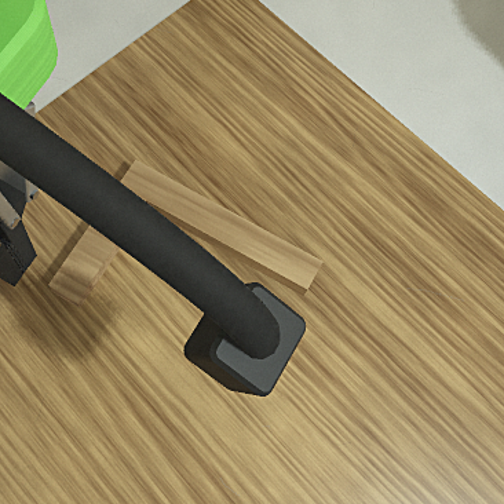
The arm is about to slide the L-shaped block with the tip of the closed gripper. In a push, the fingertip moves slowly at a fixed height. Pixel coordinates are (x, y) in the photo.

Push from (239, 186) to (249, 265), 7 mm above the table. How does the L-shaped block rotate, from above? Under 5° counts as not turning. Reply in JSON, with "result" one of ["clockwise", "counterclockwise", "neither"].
{"result": "clockwise"}
